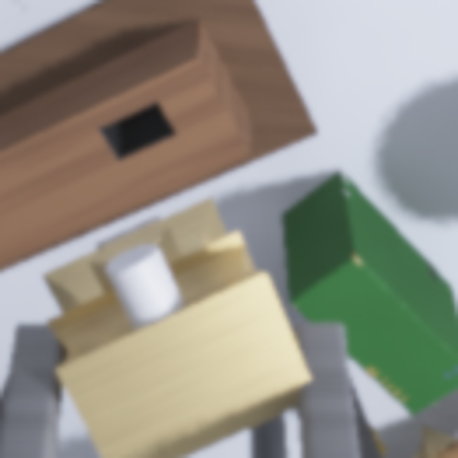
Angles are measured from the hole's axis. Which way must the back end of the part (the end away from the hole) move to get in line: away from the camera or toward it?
Away from the camera

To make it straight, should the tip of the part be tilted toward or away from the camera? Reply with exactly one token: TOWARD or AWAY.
TOWARD

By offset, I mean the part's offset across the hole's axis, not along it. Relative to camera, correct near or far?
Far

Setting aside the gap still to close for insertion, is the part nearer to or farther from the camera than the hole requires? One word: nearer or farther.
nearer

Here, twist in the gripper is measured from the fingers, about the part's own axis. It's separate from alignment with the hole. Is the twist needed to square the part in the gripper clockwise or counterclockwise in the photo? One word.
clockwise

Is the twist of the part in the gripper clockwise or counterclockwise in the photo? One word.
counterclockwise

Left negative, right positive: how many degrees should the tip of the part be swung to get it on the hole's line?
7.5°

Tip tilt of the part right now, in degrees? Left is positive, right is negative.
+7.5°

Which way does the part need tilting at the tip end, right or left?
Right

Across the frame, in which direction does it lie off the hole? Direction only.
right
